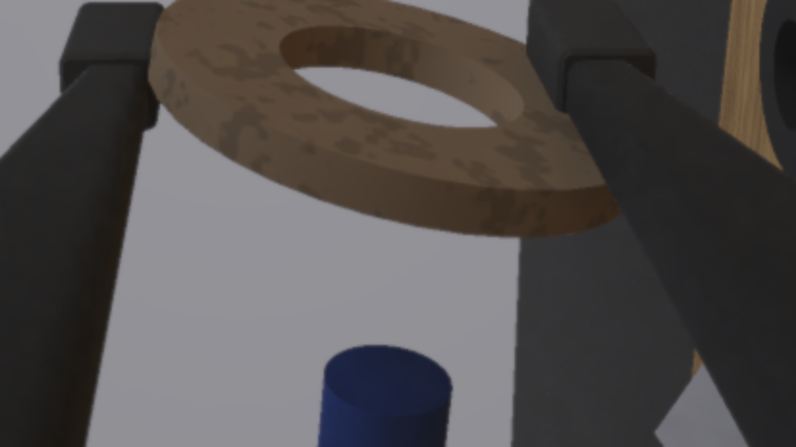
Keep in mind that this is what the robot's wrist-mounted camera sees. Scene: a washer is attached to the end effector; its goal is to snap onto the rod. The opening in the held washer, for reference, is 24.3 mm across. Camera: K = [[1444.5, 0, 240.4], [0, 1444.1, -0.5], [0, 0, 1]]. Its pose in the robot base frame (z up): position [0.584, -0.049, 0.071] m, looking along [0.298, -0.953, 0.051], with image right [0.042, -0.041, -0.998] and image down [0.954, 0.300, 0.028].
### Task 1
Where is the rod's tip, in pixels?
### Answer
(387, 378)

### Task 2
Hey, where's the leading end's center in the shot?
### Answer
(389, 116)

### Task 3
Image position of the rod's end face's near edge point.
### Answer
(384, 415)

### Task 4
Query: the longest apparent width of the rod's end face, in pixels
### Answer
130

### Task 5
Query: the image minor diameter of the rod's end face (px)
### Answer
69

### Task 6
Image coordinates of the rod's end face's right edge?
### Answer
(452, 387)

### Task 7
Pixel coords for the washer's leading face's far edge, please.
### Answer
(398, 42)

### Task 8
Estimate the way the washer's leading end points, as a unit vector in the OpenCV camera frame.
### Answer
[-0.21, 0.93, 0.30]

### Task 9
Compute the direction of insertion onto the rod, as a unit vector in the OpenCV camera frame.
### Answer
[-0.06, 0.95, 0.30]

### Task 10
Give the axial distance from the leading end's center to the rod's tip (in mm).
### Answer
29

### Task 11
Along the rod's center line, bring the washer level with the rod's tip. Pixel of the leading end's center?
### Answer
(364, 372)

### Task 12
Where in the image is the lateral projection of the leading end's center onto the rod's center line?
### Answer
(414, 121)

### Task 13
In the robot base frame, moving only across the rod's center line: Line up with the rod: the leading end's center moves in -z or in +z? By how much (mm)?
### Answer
2 mm -z

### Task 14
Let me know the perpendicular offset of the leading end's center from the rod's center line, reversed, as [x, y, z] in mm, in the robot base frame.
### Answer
[0.2, 0.8, -2.3]

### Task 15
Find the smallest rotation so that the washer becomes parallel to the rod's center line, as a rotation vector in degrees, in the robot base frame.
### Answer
[0, 9, 0]

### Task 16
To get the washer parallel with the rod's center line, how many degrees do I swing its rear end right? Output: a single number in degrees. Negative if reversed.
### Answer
-9

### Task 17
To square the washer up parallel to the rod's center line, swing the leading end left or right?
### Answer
right

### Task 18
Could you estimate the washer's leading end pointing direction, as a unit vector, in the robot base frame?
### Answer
[0.97, 0.00, 0.25]

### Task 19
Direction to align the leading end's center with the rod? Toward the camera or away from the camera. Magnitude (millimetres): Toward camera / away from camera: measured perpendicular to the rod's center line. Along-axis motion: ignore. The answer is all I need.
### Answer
1 mm toward
